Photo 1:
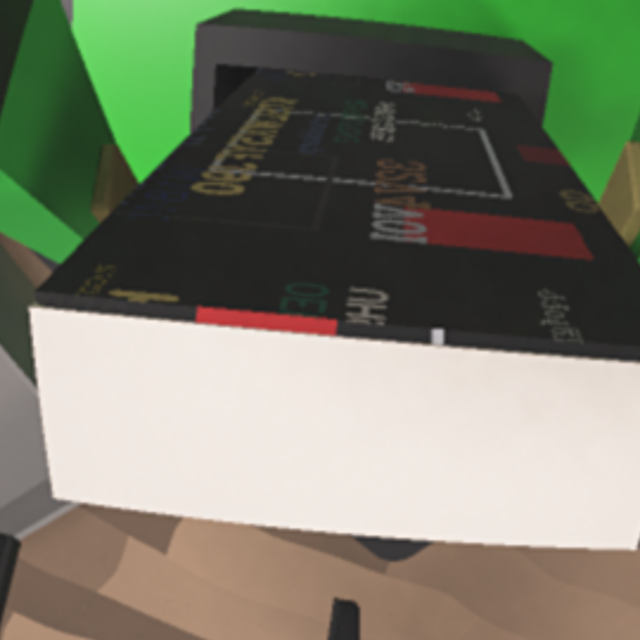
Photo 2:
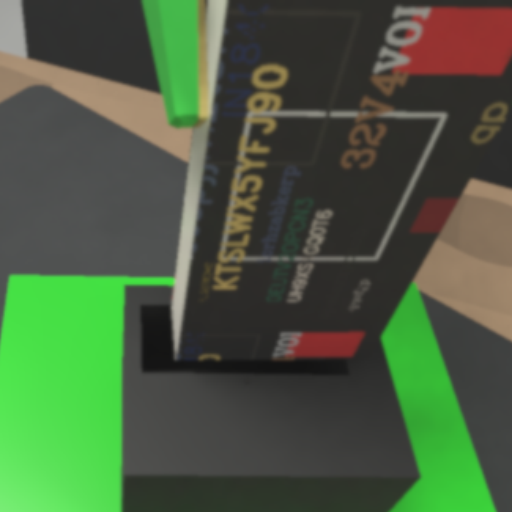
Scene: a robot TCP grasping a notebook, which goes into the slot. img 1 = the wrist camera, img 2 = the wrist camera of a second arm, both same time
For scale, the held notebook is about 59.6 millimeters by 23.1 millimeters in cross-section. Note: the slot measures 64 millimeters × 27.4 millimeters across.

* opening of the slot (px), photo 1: (346,133)
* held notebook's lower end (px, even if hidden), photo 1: (383,128)
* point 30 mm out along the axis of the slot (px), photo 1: (338,166)
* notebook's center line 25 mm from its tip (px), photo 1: (381,155)
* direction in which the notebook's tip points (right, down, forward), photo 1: [0.00, -0.41, 0.91]
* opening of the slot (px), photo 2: (241,338)
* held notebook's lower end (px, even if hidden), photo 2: (267,332)
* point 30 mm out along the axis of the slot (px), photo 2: (260,272)
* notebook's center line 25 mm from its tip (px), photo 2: (284,278)
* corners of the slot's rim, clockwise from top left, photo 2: (140,304), (333,307), (349,375), (141,372)
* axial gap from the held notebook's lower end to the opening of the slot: 0 mm
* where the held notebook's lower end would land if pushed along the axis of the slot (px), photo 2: (266,333)
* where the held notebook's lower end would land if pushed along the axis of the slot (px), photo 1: (383,127)

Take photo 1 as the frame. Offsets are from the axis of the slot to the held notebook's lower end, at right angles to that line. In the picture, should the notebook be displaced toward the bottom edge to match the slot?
Yes

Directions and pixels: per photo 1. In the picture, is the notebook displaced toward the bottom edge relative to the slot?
No

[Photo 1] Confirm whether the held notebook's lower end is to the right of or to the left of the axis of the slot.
right

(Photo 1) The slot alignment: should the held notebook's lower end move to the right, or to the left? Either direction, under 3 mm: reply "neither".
left

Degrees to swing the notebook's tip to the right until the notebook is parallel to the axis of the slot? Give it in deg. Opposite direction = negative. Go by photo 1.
0

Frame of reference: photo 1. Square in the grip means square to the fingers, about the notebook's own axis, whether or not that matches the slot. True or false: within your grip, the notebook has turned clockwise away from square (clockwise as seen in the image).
True

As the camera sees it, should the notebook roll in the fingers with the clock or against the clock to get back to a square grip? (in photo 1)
against the clock
